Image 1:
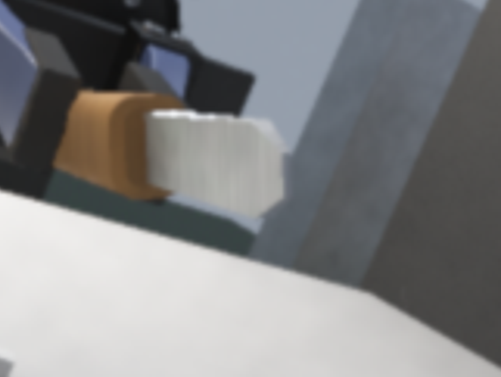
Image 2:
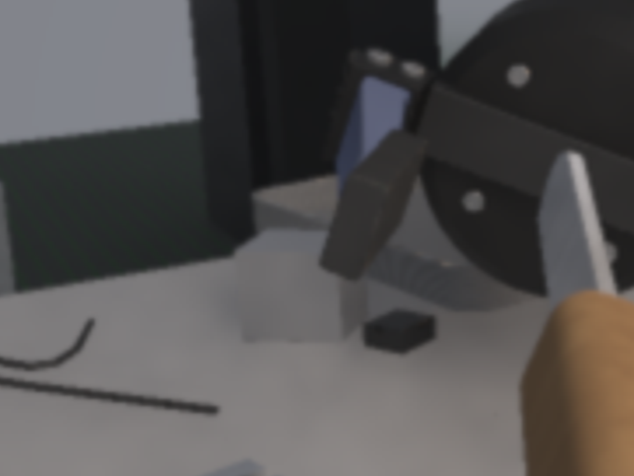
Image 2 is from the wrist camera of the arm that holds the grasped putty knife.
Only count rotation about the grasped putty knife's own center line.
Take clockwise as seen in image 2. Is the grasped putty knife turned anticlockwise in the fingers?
no
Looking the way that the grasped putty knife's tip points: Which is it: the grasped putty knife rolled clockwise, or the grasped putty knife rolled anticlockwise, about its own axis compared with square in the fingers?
clockwise
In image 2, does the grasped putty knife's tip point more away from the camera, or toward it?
away
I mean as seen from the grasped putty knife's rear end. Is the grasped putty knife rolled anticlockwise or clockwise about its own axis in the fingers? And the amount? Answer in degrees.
clockwise, 19°
